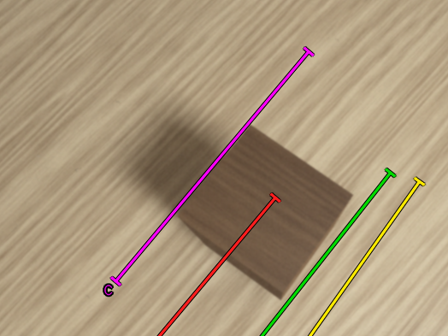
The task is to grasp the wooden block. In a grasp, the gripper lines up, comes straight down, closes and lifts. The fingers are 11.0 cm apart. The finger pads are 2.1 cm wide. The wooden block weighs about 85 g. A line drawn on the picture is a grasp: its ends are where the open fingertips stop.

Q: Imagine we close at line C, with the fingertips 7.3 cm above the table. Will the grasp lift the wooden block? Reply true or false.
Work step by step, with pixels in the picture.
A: Open fingertips: [115, 281] and [308, 51]
Way in: clear.
Between the pads: nothing. They close 1.0 cm short of it.
Answer: false
